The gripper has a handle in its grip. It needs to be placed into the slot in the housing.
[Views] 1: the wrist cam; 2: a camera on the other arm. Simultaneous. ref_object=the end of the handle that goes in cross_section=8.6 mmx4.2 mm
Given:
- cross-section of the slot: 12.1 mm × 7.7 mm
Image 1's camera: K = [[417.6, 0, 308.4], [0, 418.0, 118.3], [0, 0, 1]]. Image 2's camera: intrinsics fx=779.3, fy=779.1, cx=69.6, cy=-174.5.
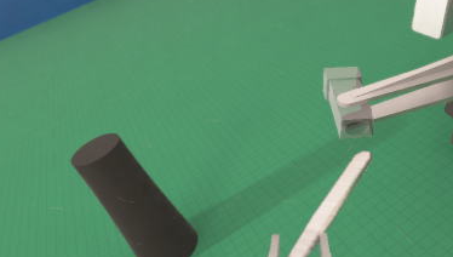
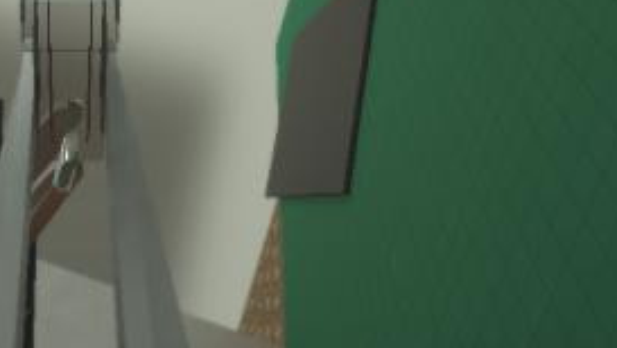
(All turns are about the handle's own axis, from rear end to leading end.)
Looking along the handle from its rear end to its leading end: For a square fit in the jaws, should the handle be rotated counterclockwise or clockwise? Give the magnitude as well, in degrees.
Clockwise, 17°

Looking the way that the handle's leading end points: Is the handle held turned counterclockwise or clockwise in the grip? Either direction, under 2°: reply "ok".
Counterclockwise

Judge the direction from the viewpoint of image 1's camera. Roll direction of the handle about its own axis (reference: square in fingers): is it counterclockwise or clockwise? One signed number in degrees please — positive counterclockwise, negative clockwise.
17
